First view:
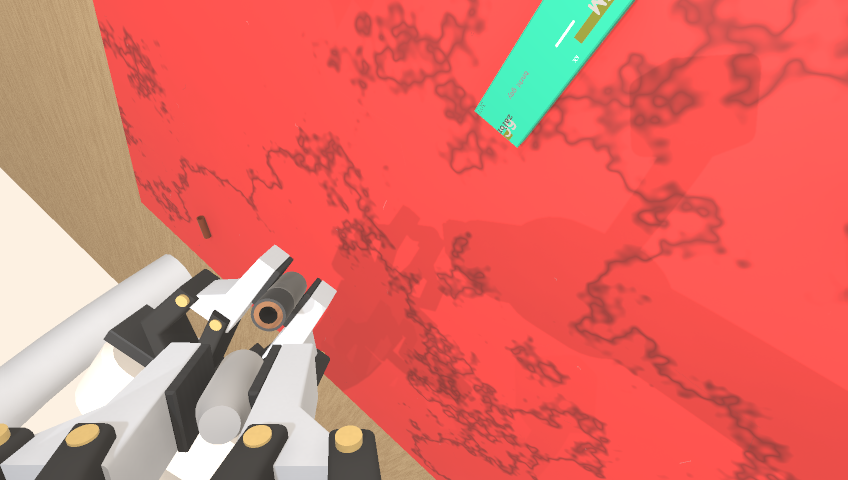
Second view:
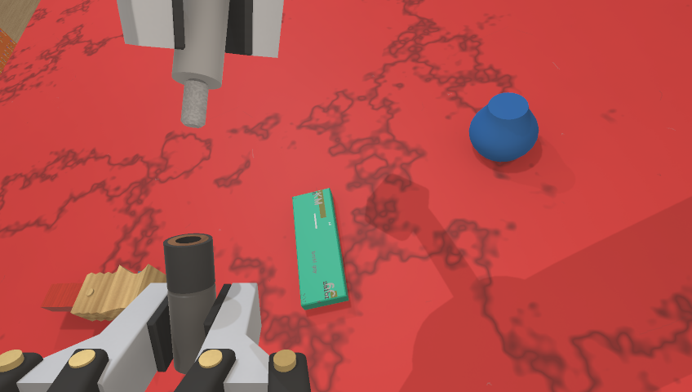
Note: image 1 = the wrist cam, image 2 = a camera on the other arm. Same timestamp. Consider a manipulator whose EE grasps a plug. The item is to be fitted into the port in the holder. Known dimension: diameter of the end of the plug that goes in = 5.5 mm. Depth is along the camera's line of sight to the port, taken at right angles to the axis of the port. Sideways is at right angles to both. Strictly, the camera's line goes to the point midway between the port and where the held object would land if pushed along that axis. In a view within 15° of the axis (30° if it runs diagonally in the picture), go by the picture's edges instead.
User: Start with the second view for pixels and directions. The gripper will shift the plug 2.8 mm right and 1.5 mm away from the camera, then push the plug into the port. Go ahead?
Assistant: Not yet. That move goes the wrong way. Tilt the plug's tail end 9° left and 12° toward the camera, pivoting on its tip. Move the plug 2.8 mm left and 1.5 mm away from the camera. Then guide it straight in.
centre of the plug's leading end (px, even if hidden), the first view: (247, 359)
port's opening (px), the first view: (268, 315)
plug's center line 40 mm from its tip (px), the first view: (223, 417)
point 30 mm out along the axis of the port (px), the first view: (236, 354)
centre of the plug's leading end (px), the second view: (192, 126)
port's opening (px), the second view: (188, 239)
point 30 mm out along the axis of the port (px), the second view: (179, 120)
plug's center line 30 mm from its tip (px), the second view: (204, 5)
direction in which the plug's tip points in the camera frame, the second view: [-0.07, 1.00, -0.07]
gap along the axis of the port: 28.6 mm
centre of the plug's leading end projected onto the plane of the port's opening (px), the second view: (200, 240)
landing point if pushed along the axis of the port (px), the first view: (275, 321)
